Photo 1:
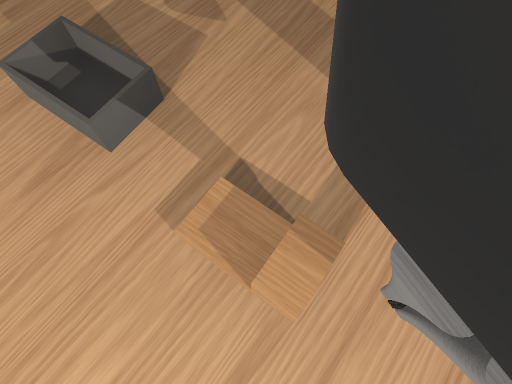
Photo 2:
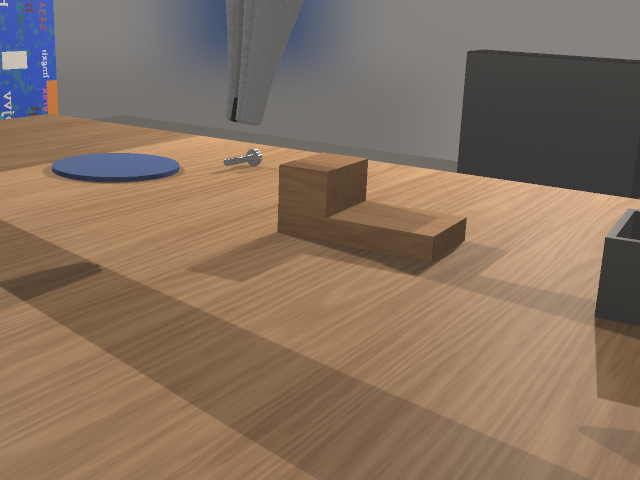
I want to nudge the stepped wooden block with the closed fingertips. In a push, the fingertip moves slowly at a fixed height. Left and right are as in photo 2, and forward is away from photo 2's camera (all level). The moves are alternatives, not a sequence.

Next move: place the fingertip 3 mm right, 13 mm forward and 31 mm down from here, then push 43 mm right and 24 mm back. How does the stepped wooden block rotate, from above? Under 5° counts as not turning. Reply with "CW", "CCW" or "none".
none

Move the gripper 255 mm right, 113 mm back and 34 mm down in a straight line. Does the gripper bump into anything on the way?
Yes

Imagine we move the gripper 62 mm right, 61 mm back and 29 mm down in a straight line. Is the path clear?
No.

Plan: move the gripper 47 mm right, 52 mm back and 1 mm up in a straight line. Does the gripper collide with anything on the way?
No
